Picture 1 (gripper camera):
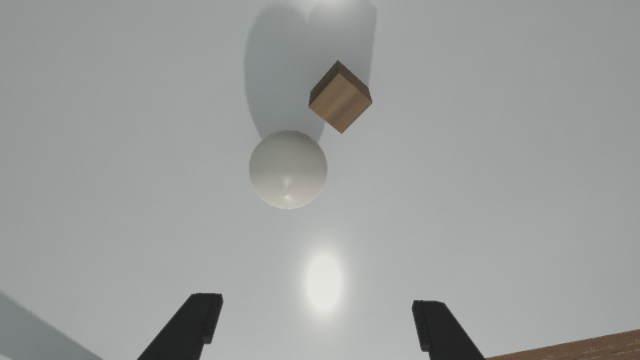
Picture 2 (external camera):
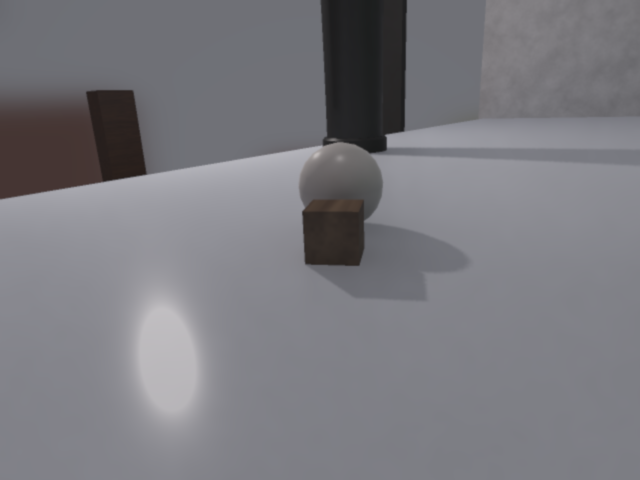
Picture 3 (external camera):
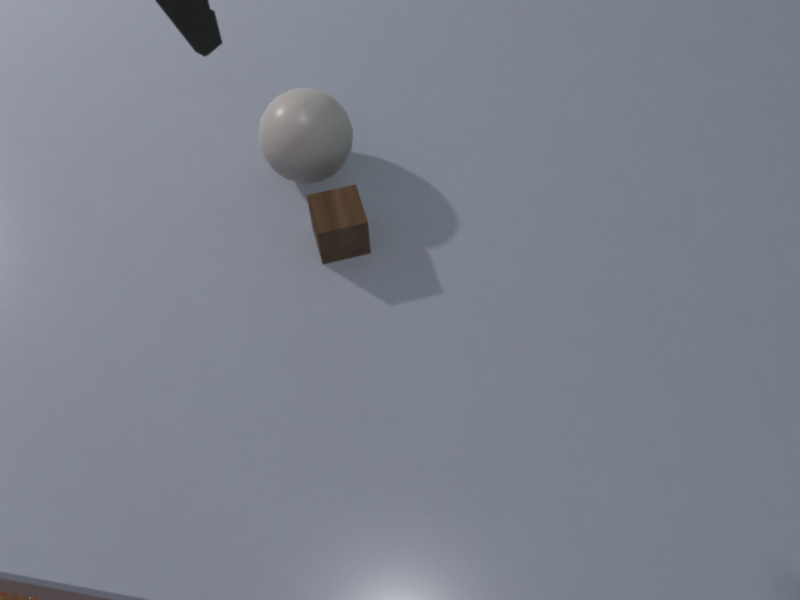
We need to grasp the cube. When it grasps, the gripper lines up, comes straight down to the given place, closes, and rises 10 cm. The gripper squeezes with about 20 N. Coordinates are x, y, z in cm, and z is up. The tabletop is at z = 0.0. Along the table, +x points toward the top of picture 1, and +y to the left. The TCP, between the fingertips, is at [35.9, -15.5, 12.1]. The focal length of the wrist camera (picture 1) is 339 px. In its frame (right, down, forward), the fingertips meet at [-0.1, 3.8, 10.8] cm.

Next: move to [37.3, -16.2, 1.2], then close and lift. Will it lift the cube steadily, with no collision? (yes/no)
no

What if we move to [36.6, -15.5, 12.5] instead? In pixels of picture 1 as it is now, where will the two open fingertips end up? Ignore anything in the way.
[215, 292] and [418, 298]
